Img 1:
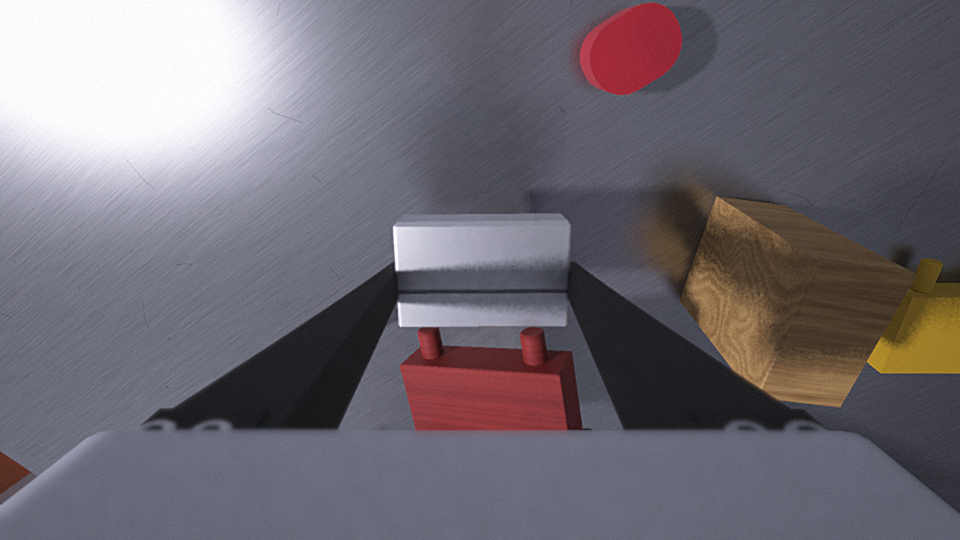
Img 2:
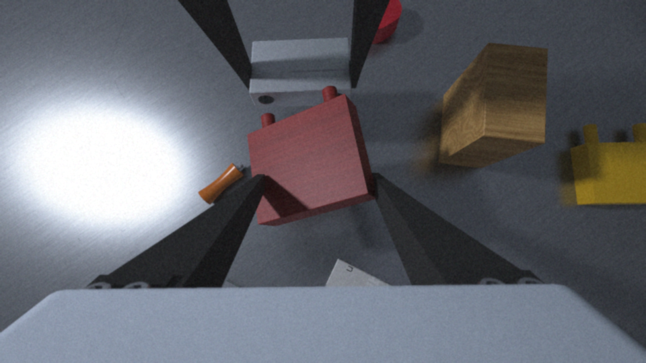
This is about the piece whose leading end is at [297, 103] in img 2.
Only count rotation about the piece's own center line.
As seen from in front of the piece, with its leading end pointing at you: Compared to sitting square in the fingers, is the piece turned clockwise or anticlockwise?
clockwise

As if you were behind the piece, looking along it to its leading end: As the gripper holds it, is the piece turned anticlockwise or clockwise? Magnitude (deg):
anticlockwise, 26°

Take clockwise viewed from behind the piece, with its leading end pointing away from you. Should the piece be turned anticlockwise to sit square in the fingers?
no

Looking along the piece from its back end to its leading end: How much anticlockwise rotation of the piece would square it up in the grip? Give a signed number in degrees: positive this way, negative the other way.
-26
